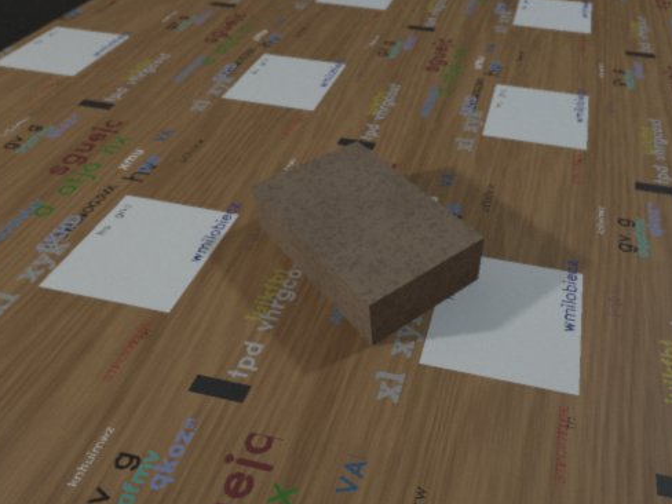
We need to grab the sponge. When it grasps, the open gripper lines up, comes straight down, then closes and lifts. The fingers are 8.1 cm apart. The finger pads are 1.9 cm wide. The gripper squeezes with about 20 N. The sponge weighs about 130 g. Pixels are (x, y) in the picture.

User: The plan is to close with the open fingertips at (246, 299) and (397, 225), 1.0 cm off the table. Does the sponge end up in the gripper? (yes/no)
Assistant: no
